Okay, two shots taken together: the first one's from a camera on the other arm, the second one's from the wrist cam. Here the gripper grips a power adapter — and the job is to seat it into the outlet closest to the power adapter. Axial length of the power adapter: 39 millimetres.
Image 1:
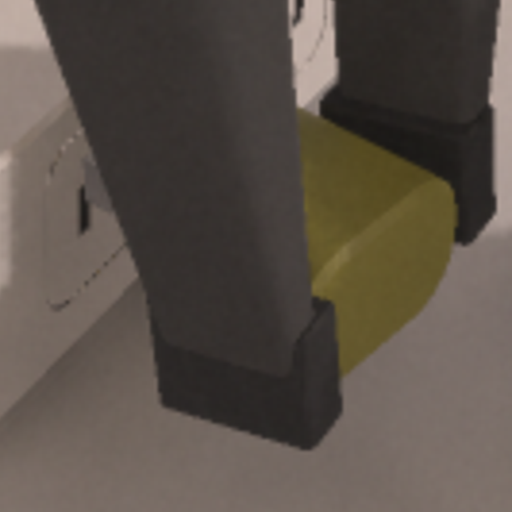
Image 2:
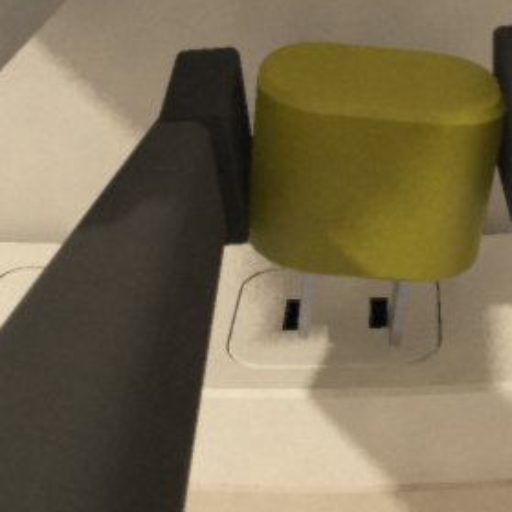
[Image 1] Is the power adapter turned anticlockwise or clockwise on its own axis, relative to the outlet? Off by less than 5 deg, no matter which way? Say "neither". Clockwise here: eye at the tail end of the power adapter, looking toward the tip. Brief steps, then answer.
Across its tip, its midline runs from (81, 178) to (159, 122)
Matched to the outlet, that would run from (81, 175) to (159, 125)
So it's rolled about 3° anticlockwise
So: neither

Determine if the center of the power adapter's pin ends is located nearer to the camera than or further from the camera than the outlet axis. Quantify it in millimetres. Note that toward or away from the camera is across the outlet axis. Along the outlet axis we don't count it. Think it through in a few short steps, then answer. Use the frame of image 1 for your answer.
Image 1: tip at (121, 150), outlet at (111, 182)
Image 2: tip at (348, 329), outlet at (336, 313)
Let g be the gap along the axis, d the offset away from image 1's camera, and s the offset downward in image 1
s ≈ -4.0 mm
In image 1 it looks -0.2 mm out along the axis: 0.91 g + 0.41 d = -0.2
In image 2 it looks 1.5 mm across the axis (right is positive): -0.69 d + 0.73 s = 1.5
Solving: g = 2.7 mm, d = -6.4 mm
So: 6.4 mm nearer

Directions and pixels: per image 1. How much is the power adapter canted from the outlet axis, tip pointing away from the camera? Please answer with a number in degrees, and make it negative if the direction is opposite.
8

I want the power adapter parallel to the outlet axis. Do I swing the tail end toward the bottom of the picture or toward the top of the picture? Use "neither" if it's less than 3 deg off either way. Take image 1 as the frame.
Up
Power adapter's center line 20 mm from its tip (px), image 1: (249, 219)
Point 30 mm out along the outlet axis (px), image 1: (326, 262)
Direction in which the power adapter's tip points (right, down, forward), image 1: [-0.78, -0.46, 0.43]
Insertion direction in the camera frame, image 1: [-0.87, -0.36, 0.32]
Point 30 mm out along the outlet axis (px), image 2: (319, 136)
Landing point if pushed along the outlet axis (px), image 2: (349, 344)
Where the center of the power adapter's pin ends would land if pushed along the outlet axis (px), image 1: (102, 143)
